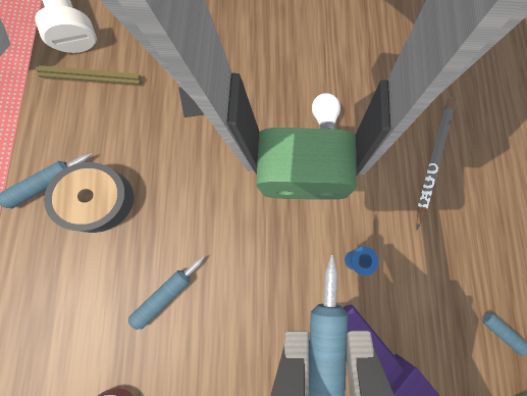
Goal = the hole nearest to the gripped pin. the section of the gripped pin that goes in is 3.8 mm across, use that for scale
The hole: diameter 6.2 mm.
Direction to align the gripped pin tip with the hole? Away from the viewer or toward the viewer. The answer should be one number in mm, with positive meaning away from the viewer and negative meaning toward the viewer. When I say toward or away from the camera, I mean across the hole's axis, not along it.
2
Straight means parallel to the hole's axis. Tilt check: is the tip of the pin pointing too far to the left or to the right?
right
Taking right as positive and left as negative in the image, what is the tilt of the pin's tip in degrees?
3°
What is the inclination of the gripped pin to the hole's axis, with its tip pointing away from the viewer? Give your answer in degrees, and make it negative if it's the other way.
0
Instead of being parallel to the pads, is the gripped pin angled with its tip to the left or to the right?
right
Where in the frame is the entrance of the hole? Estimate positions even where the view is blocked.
[327, 194]
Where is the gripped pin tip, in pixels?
[332, 255]
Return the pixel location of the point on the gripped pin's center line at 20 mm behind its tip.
[328, 322]
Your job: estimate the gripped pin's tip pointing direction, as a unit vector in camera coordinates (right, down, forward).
[0.06, -0.97, 0.22]
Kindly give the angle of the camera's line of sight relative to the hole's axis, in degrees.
80
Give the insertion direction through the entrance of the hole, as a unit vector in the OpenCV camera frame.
[0.01, -0.98, 0.21]
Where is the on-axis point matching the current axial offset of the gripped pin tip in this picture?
[326, 254]
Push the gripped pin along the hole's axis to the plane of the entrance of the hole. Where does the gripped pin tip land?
[332, 192]
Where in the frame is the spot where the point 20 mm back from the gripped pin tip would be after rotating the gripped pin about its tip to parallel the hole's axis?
[331, 323]
